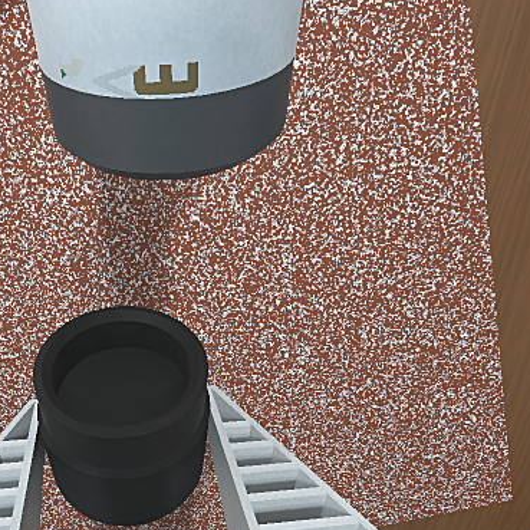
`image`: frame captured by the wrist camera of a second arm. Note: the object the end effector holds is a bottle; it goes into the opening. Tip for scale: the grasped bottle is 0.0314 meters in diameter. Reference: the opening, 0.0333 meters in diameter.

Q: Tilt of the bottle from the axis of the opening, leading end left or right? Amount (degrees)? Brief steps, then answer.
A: Leading end at [169, 130]
10 mm back along its center line: [166, 51]
If it were straight, that would be at [170, 50]
The difference has a component of 3.7 px left
At about 7.97 px/mm, that's 3.7 / 7.97 = 0.5 mm
Its tail end leans asin(0.5 / 10) = 3° that way, so its leading end points right
Answer: 3 degrees right

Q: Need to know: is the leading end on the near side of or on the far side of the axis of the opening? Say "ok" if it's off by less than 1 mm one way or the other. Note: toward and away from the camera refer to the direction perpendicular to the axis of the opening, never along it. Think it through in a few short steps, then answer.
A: Leading end at [169, 130], opening at [120, 362]
Gap along the axis ≈ 58.1 mm
Pushed straight in, it lands at [165, 391]
Its miss has a component of 30.1 px to the near side
Scale that way ≈ 3.32 px/mm
Offset = 30.1 / 3.32 = 9.1 mm
Answer: Near side

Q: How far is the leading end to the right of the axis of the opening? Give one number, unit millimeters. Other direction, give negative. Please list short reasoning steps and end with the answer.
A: Leading end at [169, 130], opening at [120, 362]
Gap along the axis ≈ 58.1 mm
Pushed straight in, it lands at [165, 391]
Its miss has a component of 43.5 px right
Scale that way ≈ 4.34 px/mm
Offset = 43.5 / 4.34 = 10.0 mm
Answer: 10.0
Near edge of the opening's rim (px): [120, 420]
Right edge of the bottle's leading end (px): [266, 123]
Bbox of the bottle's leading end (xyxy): [71, 93, 268, 180]
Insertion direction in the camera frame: [0.00, 0.70, 0.71]
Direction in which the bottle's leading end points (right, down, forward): [0.05, 0.68, 0.73]
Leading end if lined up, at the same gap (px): [99, 107]
